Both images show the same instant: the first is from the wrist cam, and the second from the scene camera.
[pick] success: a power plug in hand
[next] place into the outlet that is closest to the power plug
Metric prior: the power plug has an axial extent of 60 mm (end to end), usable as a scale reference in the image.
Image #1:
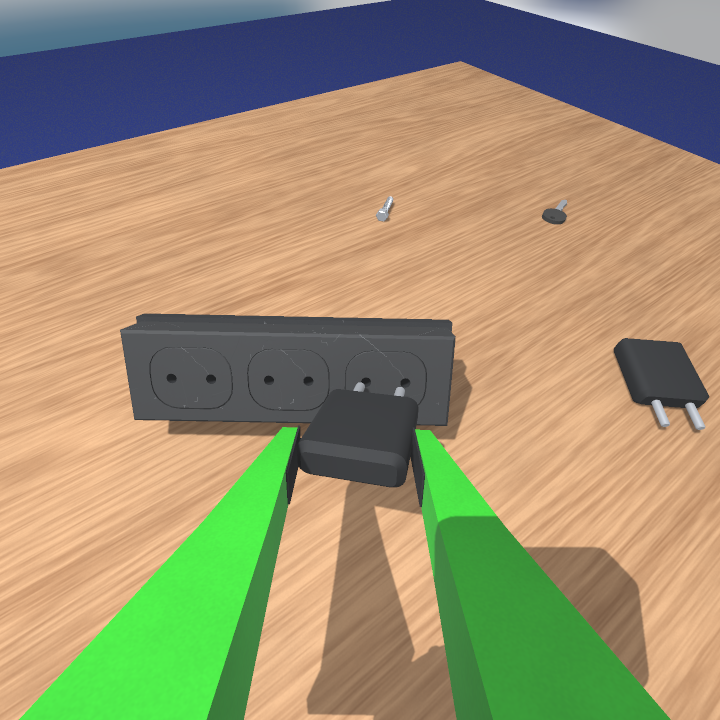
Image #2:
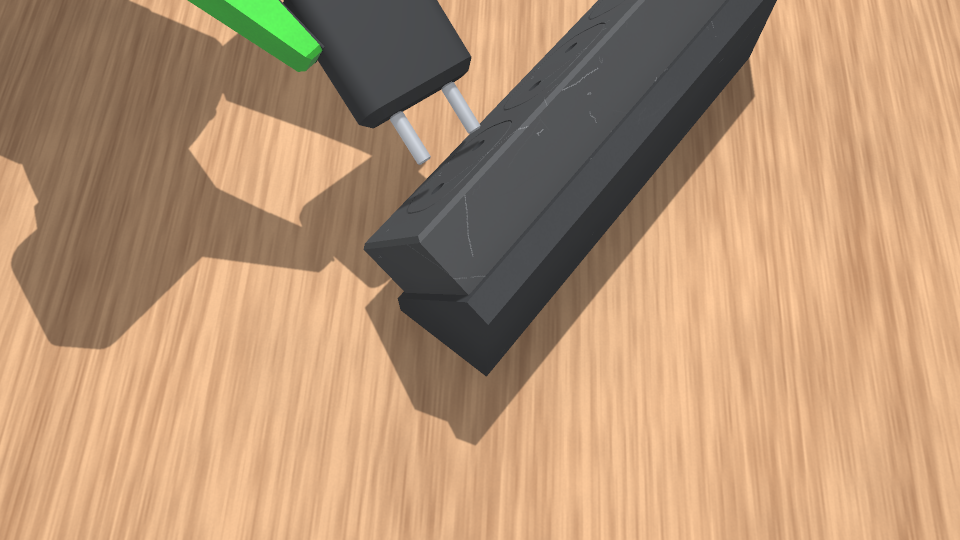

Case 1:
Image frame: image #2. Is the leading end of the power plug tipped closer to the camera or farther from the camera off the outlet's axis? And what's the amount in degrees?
11° closer
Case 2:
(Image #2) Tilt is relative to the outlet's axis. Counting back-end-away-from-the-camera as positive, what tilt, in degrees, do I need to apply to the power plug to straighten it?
-11 degrees
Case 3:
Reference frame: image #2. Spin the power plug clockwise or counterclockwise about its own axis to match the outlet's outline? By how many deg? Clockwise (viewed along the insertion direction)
0°
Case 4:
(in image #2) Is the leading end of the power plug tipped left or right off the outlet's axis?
Left
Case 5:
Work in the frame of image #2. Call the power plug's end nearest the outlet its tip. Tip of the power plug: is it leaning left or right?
Left.
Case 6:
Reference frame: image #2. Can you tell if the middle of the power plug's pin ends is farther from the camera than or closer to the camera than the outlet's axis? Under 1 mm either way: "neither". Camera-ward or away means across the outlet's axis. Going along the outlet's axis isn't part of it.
Farther
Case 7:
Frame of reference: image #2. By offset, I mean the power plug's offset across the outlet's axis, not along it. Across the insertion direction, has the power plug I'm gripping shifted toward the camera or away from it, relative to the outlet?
It has shifted away from the camera.
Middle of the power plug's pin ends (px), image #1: [380, 388]
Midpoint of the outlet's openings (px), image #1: [385, 382]
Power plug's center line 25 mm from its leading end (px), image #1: [369, 415]
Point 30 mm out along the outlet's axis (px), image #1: [390, 408]
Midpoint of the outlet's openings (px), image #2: [458, 166]
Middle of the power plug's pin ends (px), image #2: [450, 146]
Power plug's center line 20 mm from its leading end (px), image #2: [413, 87]
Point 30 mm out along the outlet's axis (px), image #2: [389, 87]
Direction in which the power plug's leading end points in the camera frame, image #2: [0.53, 0.84, 0.13]
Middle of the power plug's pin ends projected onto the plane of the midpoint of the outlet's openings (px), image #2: [463, 160]
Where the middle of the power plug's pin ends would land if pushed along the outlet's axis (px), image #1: [379, 383]
